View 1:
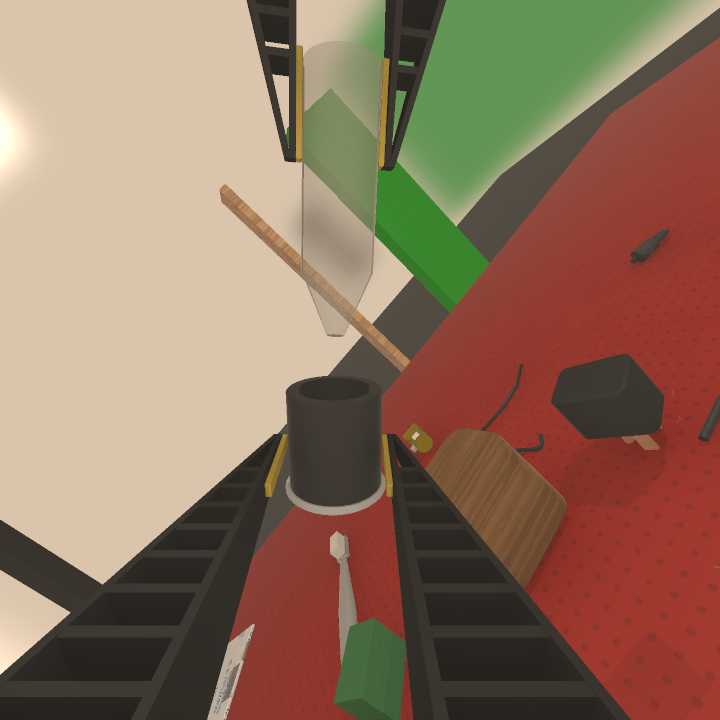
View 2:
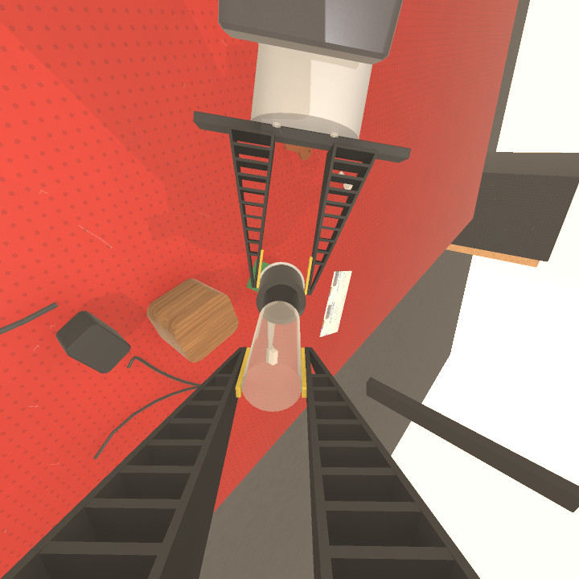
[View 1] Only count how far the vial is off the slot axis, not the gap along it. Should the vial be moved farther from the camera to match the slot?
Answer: Yes
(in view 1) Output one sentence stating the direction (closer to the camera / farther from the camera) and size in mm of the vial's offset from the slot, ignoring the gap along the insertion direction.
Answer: The vial is 6 mm closer to the camera.
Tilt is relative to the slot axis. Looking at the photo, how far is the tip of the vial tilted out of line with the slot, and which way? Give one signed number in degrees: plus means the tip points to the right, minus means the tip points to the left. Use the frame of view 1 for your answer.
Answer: -2°
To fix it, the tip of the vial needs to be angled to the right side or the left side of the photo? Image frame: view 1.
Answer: It needs to be angled to the right side.
